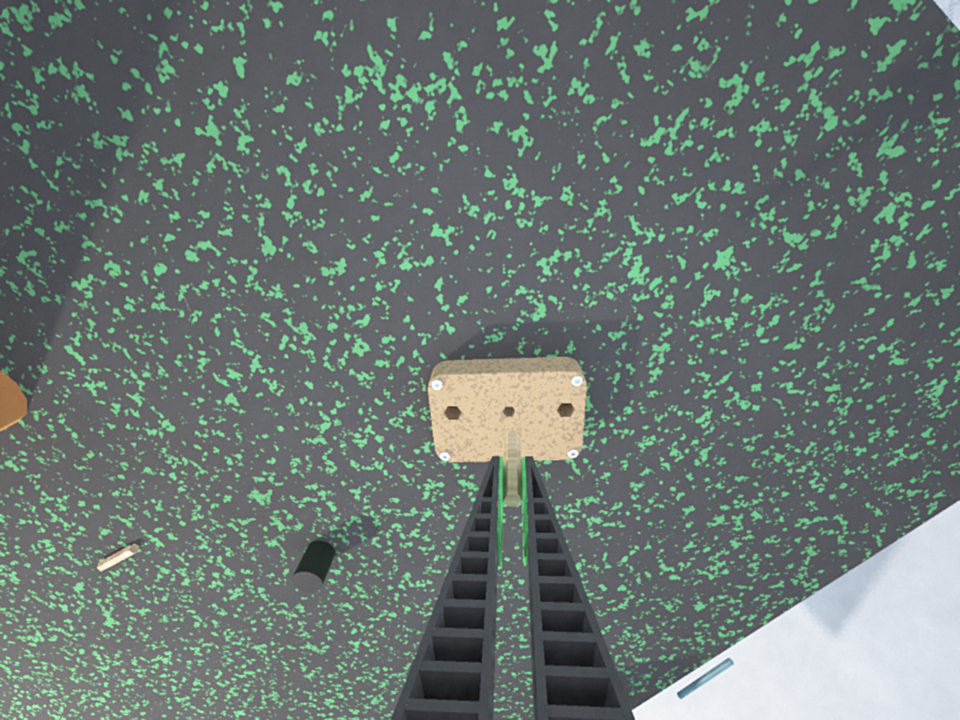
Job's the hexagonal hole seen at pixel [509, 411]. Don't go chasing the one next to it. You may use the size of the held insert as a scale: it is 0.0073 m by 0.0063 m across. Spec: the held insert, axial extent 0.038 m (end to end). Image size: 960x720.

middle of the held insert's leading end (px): x=512, y=437
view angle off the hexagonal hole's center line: 32 degrees
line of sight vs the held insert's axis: 37 degrees
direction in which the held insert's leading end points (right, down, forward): [0.05, -0.45, 0.89]
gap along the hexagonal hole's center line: 44.1 mm
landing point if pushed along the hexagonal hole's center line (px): x=509, y=388
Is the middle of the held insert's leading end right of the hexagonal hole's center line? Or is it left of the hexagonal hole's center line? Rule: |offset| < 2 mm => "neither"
neither
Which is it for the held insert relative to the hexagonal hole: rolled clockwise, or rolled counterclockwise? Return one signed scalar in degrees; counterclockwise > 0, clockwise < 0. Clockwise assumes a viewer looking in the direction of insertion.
-1
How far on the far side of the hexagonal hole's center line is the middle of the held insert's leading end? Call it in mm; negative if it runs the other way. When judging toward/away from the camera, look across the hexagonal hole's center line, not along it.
-14.5
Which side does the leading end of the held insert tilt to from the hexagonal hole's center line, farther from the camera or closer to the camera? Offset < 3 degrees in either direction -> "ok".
ok
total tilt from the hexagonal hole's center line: 2 degrees
